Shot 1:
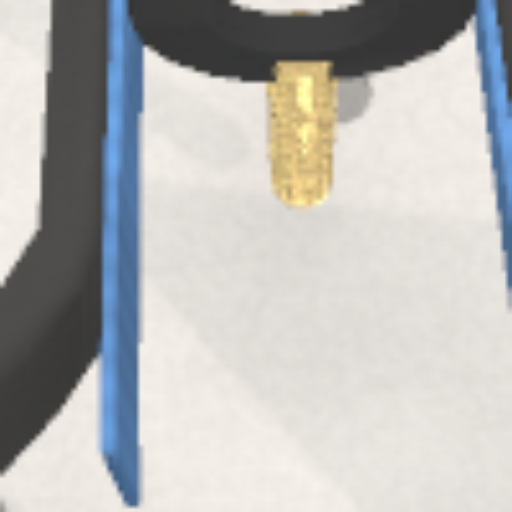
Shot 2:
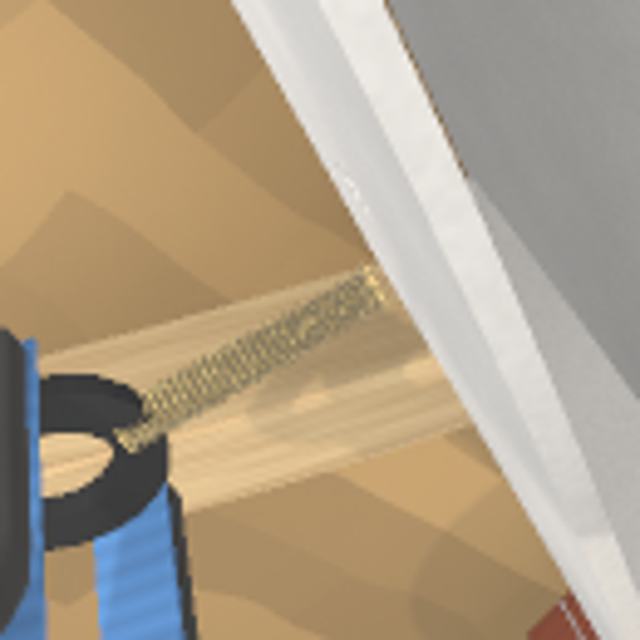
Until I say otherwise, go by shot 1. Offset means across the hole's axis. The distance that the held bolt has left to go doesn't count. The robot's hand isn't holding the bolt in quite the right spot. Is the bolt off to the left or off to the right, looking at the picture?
It's off to the left.
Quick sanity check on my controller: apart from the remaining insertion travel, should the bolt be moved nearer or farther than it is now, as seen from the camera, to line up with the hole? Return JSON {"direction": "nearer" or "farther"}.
{"direction": "farther"}
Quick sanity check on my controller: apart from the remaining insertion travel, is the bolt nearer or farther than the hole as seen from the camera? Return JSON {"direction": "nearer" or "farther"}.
{"direction": "nearer"}
